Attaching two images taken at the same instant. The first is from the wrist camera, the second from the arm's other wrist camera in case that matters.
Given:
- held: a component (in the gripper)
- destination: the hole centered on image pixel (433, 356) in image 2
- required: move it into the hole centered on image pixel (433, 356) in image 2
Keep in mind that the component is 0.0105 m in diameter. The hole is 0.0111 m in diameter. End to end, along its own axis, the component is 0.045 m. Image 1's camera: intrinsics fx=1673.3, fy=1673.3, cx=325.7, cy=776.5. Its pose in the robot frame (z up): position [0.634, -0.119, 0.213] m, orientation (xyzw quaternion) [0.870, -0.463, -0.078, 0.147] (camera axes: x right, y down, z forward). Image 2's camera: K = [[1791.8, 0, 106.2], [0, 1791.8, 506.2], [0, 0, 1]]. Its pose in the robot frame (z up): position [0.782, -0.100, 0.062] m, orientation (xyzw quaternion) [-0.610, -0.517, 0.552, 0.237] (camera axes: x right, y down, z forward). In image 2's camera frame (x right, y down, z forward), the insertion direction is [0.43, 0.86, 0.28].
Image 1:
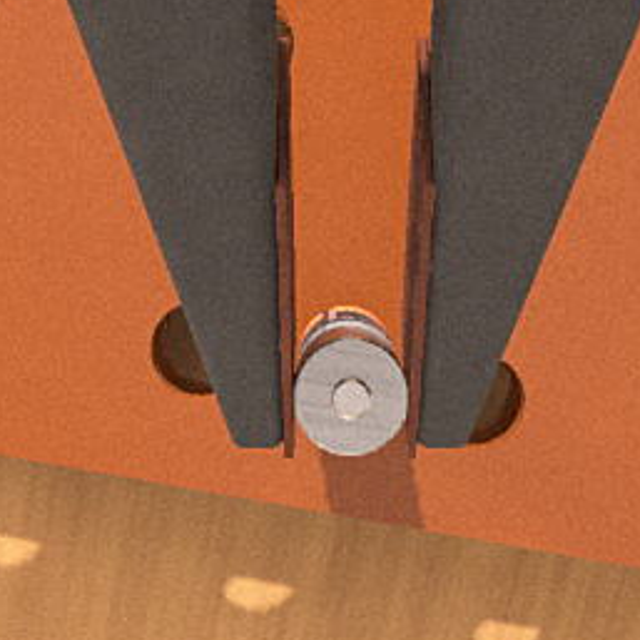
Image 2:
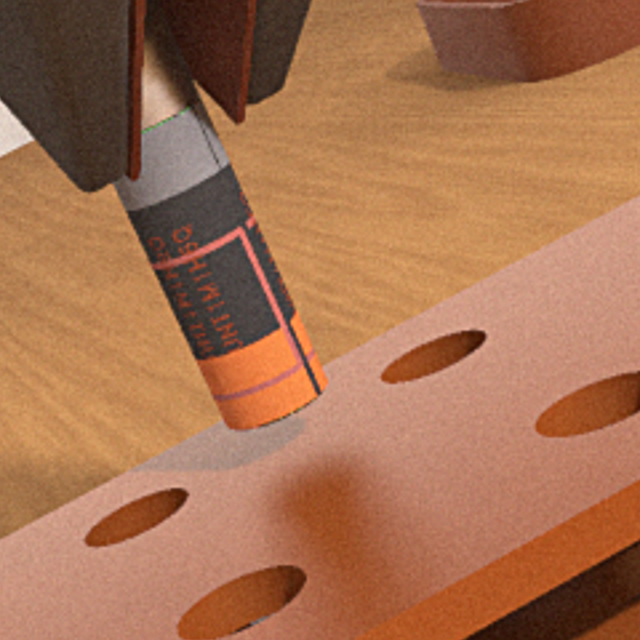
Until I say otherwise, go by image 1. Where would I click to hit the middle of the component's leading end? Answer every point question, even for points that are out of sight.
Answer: [345, 353]

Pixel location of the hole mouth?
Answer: [197, 351]

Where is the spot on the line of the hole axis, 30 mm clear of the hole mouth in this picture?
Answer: [176, 377]

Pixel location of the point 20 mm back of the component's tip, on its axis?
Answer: [347, 370]

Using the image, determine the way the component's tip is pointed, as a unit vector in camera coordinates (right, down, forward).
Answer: [0.00, -0.33, 0.94]

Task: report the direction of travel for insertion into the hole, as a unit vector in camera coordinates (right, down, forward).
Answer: [0.00, -0.33, 0.94]

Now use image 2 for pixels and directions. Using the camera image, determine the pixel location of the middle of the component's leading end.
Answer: [278, 406]

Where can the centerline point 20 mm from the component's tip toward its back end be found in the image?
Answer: [190, 215]

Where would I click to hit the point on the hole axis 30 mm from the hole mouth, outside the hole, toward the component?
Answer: [311, 72]

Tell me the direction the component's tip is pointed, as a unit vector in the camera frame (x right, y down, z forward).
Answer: [0.43, 0.86, 0.28]

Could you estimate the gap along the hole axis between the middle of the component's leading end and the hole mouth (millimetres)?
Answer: 4 mm

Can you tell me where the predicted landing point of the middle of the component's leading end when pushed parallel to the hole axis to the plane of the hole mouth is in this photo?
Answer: [294, 442]

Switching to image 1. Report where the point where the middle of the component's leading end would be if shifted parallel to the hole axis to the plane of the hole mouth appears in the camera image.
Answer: [345, 350]

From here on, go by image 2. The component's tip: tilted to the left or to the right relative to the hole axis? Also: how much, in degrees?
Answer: 0 deg

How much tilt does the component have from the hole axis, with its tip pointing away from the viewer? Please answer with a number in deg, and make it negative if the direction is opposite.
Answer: 0

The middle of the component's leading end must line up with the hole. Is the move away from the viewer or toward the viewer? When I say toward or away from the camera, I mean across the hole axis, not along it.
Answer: away

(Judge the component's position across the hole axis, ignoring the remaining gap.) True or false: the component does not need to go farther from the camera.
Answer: False

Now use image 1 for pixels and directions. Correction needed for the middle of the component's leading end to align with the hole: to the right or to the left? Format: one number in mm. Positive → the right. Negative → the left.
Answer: -17

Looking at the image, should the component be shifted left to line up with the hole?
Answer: Yes
